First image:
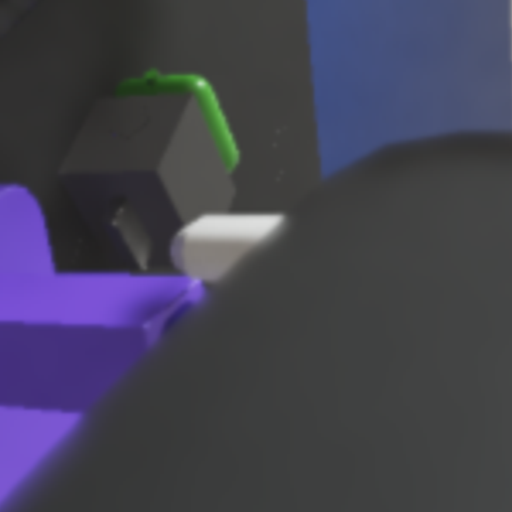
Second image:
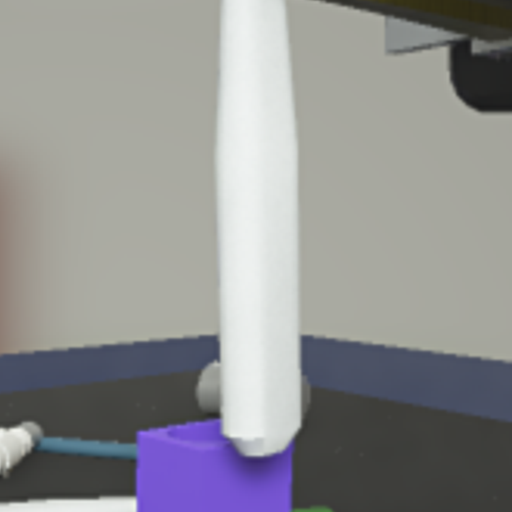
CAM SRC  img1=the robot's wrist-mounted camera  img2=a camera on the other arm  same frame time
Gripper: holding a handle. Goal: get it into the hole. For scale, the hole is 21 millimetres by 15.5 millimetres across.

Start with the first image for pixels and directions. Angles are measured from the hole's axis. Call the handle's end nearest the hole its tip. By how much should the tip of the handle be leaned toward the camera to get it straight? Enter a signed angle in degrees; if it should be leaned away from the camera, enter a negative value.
-4°

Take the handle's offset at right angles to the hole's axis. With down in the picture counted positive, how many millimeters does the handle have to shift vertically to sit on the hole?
18.9 mm

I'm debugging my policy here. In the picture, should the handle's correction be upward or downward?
Downward

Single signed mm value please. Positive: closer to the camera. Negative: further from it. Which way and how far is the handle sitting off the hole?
2.1

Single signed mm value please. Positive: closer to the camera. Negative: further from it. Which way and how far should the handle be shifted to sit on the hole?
-2.1

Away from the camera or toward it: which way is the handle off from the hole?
toward
